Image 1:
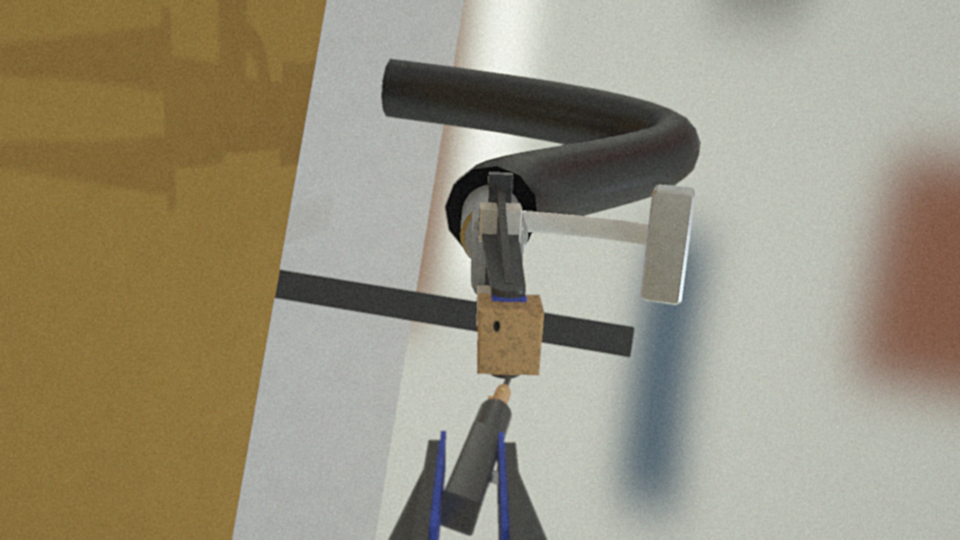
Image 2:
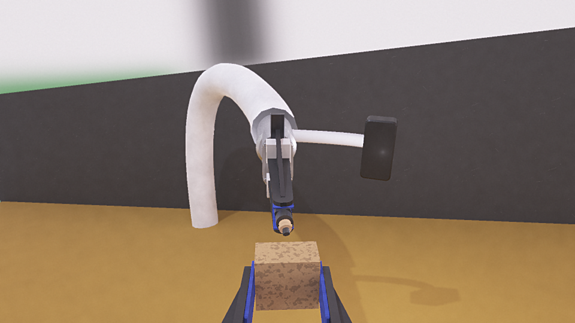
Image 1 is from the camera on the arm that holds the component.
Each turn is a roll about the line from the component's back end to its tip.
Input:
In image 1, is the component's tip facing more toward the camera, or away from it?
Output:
Away

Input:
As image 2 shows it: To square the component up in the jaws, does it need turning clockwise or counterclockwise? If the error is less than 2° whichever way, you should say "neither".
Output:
Clockwise

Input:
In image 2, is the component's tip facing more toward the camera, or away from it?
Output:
Toward
